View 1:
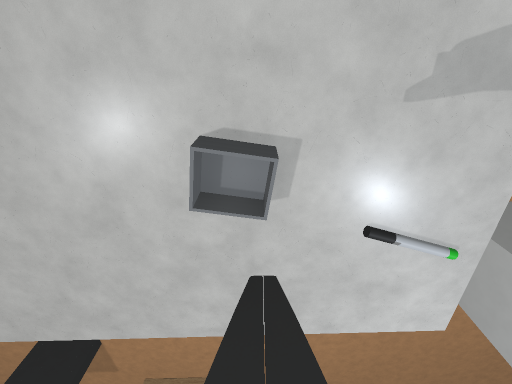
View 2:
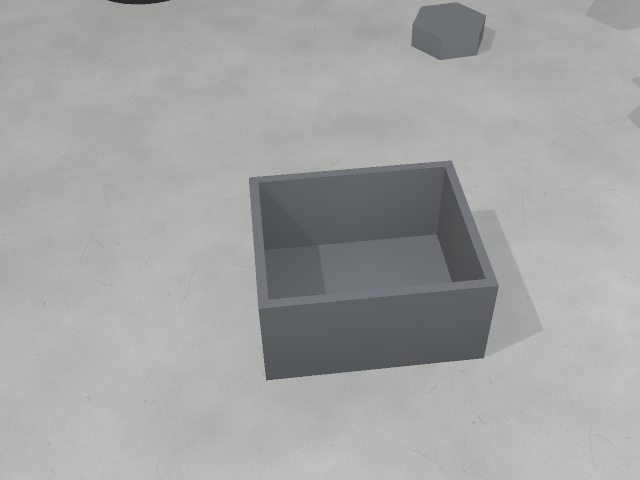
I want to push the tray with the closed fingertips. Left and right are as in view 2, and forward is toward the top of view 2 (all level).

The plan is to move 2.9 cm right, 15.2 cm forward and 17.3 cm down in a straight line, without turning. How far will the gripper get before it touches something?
All the way
